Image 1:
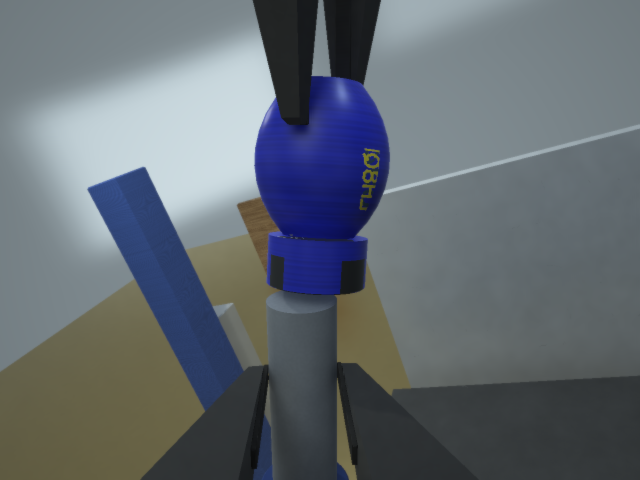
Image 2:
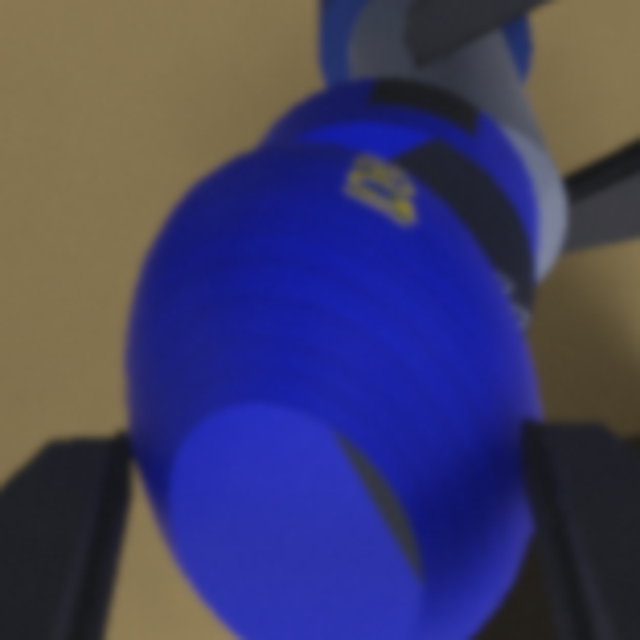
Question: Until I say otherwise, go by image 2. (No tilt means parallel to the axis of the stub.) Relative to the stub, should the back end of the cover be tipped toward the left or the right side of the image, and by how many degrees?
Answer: Toward the right side, 8 degrees

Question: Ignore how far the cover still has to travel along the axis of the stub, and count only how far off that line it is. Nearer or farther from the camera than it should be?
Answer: nearer

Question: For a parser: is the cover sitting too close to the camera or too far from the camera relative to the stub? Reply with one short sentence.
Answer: It is too close to the camera.

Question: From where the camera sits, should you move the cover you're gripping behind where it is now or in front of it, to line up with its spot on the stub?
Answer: Behind

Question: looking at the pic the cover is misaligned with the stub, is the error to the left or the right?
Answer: to the left
